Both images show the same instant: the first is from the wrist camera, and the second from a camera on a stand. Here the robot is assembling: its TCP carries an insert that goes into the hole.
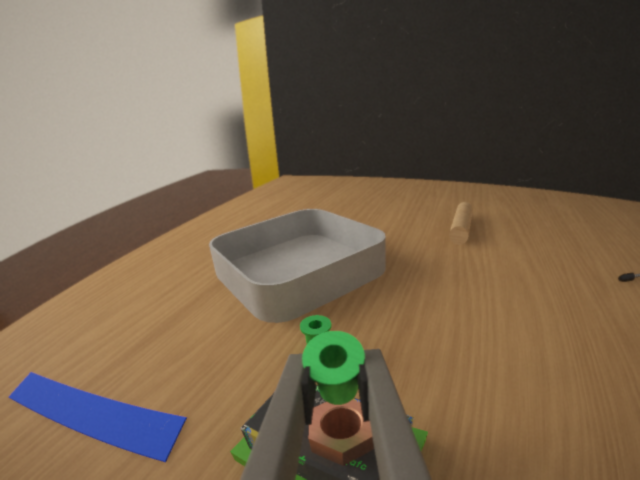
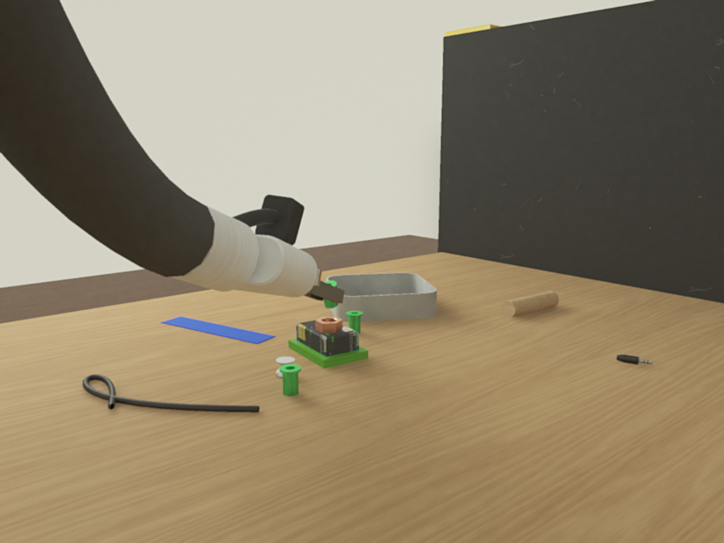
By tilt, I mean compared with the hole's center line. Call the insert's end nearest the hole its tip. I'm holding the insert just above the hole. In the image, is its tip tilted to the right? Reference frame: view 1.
Yes

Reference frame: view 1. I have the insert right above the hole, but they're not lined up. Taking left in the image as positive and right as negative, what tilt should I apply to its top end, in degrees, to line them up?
-2°

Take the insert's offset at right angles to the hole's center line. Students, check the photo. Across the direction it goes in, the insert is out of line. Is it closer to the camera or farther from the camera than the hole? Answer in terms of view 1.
Farther

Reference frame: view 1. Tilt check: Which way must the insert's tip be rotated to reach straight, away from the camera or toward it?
The tip must be rotated 17° toward the camera.
